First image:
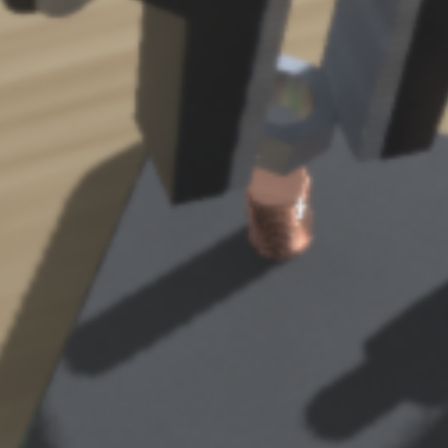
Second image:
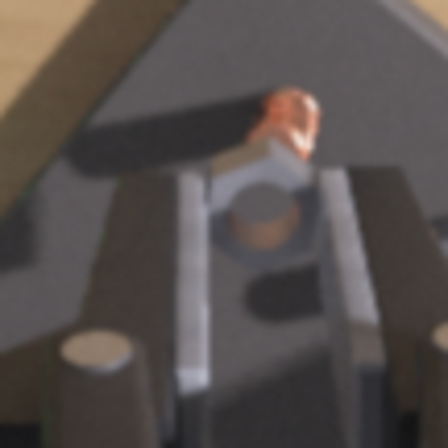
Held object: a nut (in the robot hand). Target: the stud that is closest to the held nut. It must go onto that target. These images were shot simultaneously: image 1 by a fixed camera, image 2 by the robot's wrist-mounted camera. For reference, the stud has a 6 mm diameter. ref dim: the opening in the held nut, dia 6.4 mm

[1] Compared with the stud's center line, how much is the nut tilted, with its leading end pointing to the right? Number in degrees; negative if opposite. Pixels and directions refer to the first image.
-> -11
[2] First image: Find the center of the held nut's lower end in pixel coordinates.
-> (272, 130)
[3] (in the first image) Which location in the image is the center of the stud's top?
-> (276, 180)
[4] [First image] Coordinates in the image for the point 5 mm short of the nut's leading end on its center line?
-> (279, 97)
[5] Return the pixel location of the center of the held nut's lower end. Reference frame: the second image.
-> (260, 191)
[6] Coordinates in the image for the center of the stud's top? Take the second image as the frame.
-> (274, 153)
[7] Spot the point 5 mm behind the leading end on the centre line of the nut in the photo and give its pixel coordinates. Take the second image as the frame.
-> (262, 214)
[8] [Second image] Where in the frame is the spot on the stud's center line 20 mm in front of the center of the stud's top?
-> (238, 246)
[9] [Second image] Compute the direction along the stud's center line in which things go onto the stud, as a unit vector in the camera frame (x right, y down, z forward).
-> [0.16, -0.23, 0.96]
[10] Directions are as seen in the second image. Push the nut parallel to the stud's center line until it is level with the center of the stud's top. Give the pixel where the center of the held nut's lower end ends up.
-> (274, 154)
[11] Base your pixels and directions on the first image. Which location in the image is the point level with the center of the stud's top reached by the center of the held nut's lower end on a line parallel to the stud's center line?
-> (276, 181)
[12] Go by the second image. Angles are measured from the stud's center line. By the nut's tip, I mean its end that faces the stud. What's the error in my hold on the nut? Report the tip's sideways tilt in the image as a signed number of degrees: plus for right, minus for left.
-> -11°
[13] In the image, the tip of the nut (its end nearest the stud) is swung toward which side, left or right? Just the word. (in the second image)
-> left
